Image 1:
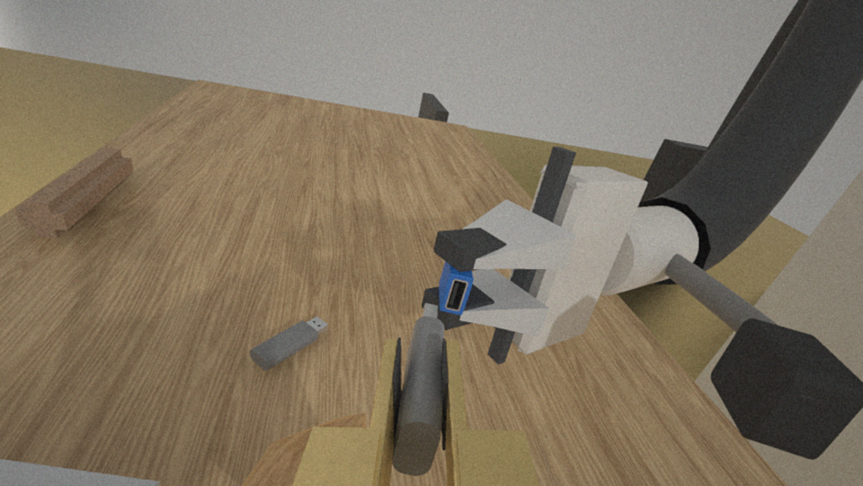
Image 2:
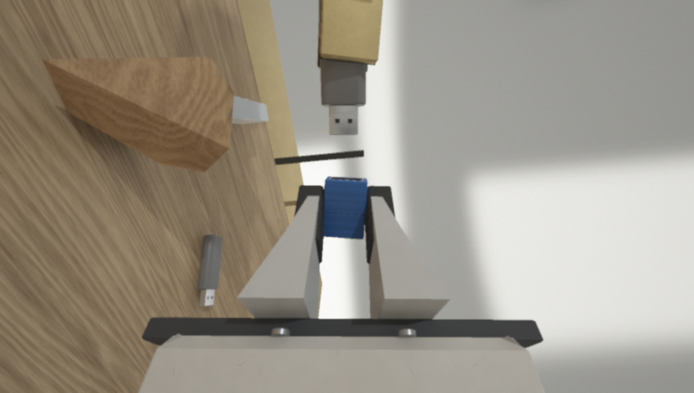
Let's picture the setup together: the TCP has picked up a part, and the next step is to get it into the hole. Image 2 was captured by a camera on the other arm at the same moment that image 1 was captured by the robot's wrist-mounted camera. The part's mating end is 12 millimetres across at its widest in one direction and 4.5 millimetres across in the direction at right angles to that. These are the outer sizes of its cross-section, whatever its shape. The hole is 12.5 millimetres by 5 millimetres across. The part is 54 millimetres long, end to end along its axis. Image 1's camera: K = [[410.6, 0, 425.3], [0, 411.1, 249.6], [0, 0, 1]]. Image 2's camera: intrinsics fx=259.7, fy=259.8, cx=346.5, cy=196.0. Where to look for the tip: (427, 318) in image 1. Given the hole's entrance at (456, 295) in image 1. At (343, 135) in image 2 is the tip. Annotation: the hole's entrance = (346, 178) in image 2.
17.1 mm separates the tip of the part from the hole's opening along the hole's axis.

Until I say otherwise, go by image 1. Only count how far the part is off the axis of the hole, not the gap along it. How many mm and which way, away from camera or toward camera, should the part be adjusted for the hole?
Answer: 0.7 mm away from the camera.

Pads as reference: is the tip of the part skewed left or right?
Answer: Right

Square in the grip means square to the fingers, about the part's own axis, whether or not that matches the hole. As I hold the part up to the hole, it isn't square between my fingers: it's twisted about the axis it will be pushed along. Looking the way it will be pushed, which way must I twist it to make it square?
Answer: Counterclockwise

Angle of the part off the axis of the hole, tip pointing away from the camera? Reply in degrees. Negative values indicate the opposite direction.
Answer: -3

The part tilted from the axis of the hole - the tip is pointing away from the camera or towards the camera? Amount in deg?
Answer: Towards, 3°

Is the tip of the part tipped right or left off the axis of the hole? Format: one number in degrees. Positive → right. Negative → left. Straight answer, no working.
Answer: 2

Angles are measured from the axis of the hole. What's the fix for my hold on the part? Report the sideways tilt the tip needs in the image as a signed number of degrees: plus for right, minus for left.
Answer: -2°
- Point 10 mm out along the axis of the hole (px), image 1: (457, 308)
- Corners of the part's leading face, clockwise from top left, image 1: (425, 302), (437, 305), (430, 332), (417, 330)
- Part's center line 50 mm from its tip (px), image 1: (417, 436)
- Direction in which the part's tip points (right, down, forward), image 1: [0.06, -0.43, 0.90]
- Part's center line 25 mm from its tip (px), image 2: (343, 72)
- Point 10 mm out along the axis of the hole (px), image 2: (347, 153)
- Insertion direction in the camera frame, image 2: [-0.05, 0.97, 0.23]
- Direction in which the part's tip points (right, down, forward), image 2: [0.01, 0.98, 0.21]
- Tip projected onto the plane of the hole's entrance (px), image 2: (342, 174)
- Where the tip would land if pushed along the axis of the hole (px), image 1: (428, 294)

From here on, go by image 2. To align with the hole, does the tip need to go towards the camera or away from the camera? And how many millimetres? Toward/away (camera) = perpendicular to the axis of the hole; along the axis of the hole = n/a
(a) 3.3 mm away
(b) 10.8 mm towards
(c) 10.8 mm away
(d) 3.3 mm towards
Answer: b

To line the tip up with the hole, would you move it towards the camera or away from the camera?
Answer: Towards

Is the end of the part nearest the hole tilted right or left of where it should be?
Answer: right

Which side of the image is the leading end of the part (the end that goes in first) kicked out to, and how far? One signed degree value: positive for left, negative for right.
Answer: -3°
